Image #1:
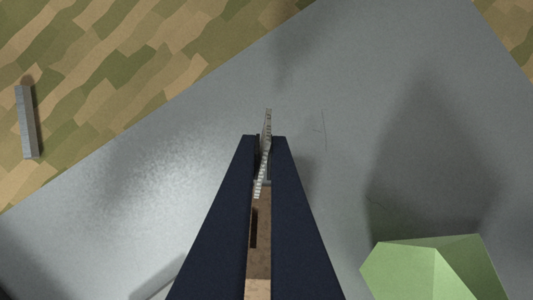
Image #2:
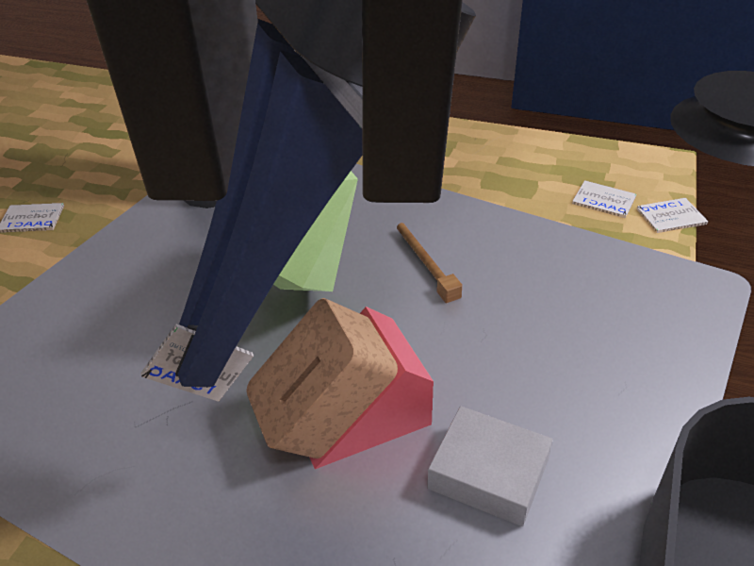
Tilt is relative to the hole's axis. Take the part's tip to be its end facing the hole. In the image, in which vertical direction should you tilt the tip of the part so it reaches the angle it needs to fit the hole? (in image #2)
Up

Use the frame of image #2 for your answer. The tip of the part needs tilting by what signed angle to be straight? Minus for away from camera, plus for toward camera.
-7.6°

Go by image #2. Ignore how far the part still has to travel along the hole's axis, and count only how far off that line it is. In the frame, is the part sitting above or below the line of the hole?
Below

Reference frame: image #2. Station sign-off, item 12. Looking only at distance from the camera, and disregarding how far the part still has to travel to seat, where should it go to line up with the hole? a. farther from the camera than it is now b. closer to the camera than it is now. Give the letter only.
b

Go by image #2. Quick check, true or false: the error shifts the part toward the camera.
False

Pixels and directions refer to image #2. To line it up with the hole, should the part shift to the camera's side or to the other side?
the camera's side
